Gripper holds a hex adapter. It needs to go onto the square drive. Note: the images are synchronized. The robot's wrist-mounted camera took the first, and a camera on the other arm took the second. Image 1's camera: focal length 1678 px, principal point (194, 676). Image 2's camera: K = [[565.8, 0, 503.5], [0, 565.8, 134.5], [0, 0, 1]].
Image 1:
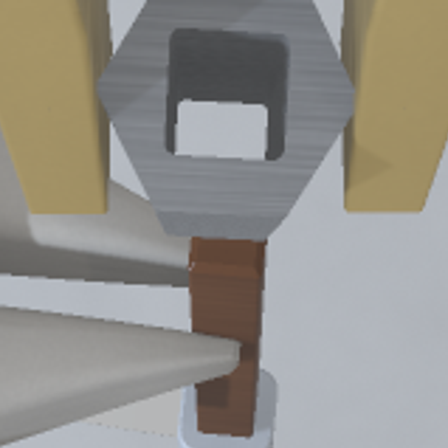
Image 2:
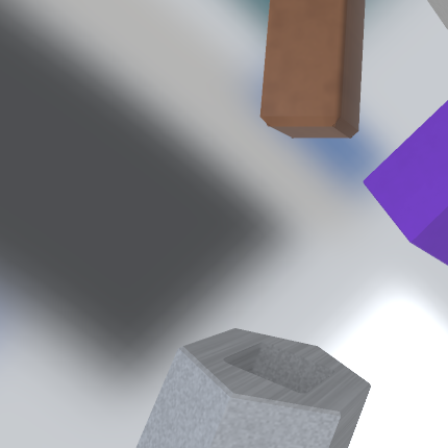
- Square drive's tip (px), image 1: (228, 236)
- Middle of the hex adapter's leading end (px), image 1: (220, 149)
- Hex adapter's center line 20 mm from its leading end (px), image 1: (222, 130)
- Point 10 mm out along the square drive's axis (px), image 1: (228, 203)
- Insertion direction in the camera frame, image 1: [0.02, 0.14, 0.99]
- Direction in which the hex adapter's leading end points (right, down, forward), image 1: [0.00, -0.21, 0.98]
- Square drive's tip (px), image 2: (311, 132)
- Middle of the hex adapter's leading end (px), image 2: (282, 365)
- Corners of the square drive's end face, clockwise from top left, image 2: (266, 126), (334, 126), (352, 138), (291, 138)
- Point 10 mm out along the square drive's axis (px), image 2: (306, 213)
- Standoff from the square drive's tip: 27.2 mm
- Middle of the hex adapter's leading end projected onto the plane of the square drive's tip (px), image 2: (298, 131)
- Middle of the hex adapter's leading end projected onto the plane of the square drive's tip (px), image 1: (221, 245)

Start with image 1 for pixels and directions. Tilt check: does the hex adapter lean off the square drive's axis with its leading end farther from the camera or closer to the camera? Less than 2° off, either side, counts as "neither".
Farther

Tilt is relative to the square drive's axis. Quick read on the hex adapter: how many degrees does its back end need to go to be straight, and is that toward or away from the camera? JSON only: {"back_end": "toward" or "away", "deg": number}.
{"back_end": "away", "deg": 20.1}

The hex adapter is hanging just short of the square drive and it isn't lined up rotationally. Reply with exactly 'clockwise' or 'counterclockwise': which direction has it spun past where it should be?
counterclockwise

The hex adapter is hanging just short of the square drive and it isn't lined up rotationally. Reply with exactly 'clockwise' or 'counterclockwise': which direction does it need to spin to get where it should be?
clockwise

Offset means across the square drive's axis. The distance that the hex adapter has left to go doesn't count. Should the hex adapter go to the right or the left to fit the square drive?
It should go to the right.

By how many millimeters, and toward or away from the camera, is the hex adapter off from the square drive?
1.2 mm toward the camera.

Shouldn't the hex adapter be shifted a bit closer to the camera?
No

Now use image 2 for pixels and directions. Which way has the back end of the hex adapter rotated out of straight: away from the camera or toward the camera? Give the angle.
Away from the camera, 9.8°

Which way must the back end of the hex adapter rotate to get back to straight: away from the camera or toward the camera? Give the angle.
Toward the camera, 9.8°

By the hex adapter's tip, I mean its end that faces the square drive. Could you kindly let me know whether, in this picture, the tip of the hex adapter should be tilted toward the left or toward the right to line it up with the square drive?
The tip should be tilted toward the left.

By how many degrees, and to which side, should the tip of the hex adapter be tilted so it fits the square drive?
17.7° to the left
